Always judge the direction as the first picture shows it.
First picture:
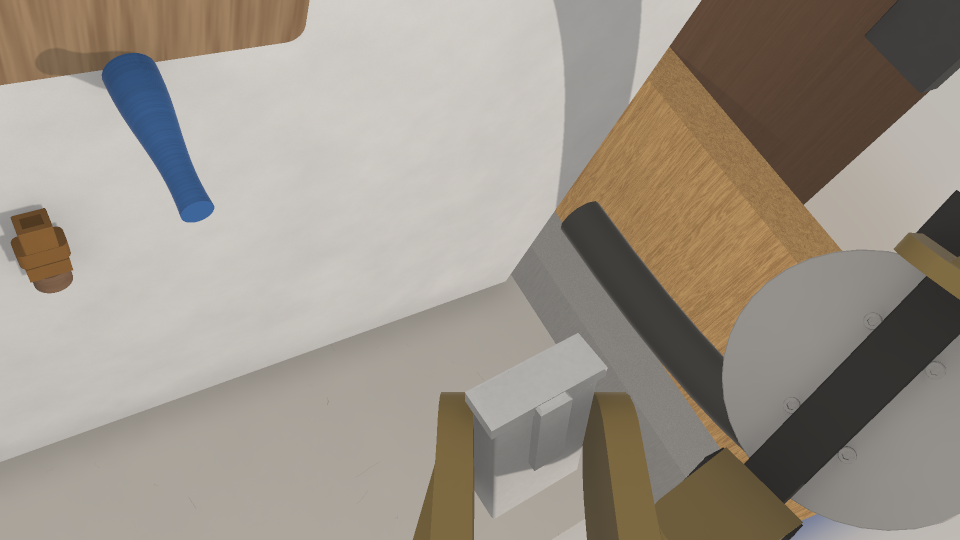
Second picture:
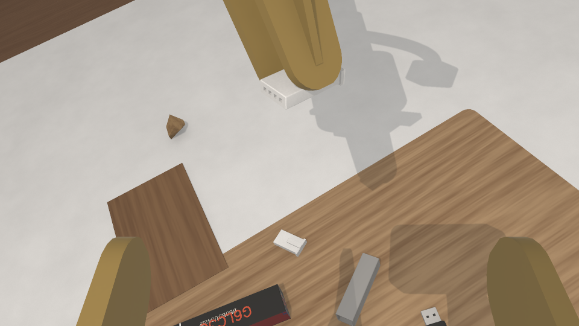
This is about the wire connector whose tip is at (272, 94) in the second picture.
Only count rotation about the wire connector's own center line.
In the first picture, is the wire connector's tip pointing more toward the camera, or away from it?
away
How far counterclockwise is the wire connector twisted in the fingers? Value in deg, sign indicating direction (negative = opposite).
31.4
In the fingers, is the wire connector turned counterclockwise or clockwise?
counterclockwise
